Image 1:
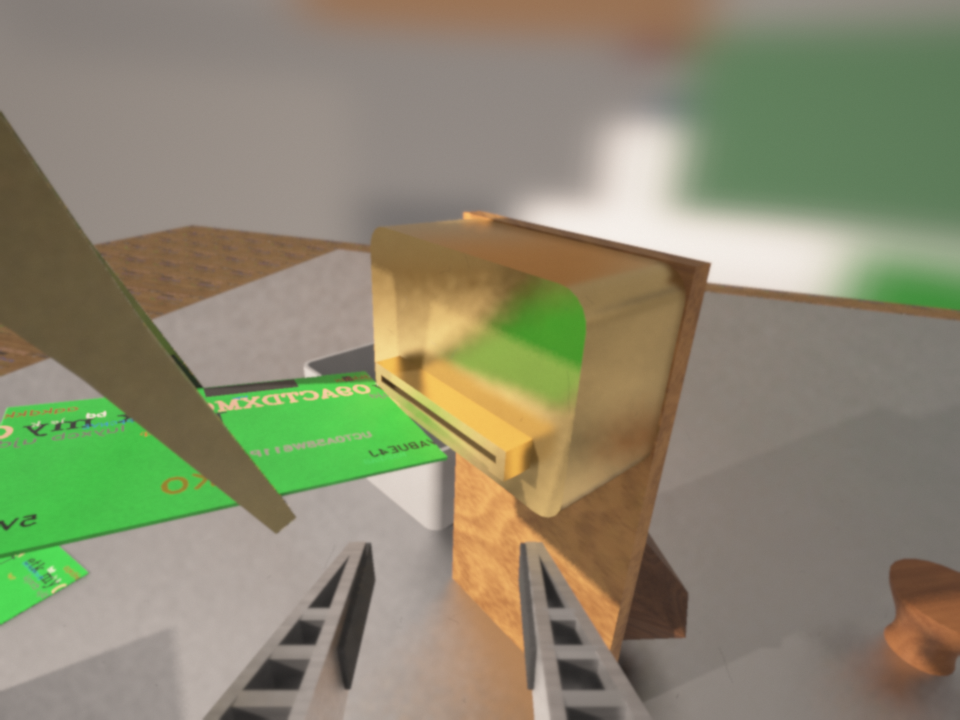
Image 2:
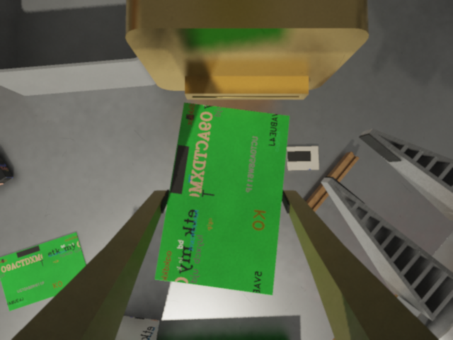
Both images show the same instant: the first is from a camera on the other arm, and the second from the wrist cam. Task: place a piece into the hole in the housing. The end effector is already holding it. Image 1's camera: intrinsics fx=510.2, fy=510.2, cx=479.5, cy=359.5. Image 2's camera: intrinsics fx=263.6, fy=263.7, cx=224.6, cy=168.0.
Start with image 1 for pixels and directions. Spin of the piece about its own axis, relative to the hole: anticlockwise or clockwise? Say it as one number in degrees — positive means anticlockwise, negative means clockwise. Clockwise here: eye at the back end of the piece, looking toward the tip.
0
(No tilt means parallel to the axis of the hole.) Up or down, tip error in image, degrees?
Down 10°
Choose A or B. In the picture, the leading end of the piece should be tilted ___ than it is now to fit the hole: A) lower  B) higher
B
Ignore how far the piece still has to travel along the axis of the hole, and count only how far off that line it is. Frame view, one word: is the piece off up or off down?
up
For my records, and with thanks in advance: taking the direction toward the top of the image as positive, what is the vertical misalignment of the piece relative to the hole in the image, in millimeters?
+4.1 mm
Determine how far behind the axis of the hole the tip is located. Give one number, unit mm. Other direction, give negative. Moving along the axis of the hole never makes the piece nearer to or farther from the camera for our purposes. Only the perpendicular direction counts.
+3.1
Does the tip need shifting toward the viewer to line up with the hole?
Yes
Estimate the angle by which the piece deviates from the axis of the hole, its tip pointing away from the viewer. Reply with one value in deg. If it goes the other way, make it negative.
-2
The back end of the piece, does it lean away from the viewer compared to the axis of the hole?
Yes
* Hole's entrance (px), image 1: [430, 414]
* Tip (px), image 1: [400, 409]
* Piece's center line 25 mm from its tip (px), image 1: [310, 422]
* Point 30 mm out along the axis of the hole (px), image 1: [331, 449]
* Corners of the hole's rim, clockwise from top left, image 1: [381, 375], [495, 456], [494, 463], [381, 381]
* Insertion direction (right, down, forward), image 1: [0.76, -0.23, 0.60]
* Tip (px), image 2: [236, 109]
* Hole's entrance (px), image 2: [246, 96]
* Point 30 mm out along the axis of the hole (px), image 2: [246, 154]
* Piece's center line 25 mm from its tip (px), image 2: [230, 156]
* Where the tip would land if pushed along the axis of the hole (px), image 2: [236, 95]
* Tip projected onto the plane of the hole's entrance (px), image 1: [421, 402]
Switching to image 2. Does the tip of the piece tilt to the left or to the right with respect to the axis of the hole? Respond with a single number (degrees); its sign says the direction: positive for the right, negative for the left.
+7
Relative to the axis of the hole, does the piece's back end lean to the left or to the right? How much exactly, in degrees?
Left, 7°
